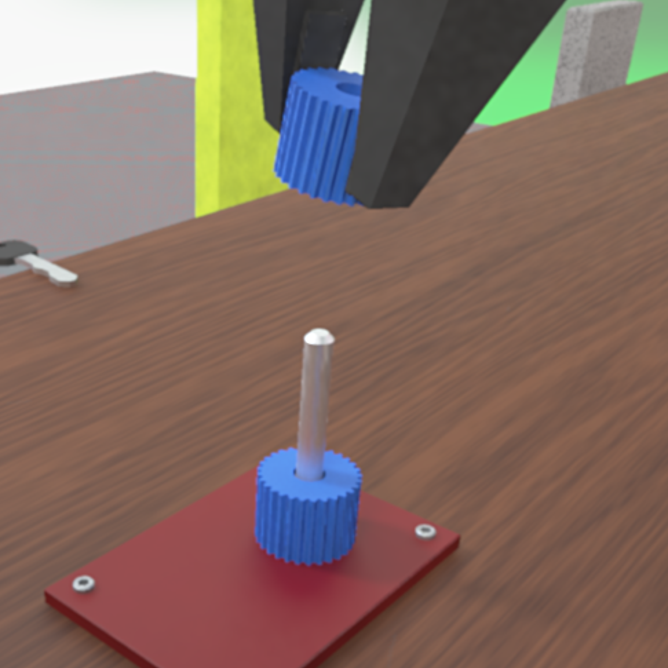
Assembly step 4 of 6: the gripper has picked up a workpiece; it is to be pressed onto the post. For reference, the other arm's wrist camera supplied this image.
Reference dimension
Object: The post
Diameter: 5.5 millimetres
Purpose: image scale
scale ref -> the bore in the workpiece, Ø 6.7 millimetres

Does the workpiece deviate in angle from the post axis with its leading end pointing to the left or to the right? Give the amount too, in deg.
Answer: Left, 9°
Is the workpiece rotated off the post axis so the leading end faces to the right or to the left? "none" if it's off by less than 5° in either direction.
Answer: Left
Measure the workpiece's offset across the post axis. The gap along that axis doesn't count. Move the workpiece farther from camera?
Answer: No
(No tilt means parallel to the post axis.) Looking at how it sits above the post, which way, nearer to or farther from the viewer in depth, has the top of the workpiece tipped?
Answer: Toward the viewer
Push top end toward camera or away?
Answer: away
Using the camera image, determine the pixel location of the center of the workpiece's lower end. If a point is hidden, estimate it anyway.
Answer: (333, 179)
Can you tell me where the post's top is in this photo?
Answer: (319, 332)
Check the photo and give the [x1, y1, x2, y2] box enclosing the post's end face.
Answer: [311, 329, 328, 336]
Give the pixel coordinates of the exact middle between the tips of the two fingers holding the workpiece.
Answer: (330, 164)
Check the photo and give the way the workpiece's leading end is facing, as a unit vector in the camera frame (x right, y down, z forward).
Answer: [-0.16, 0.77, 0.61]
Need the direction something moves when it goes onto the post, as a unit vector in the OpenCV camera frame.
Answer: [-0.02, 0.86, 0.51]
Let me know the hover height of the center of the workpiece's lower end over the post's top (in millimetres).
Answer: 28 mm
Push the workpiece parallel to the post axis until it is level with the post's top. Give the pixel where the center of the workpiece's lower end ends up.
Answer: (322, 330)
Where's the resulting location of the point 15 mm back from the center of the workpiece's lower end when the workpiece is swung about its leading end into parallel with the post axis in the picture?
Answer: (340, 87)
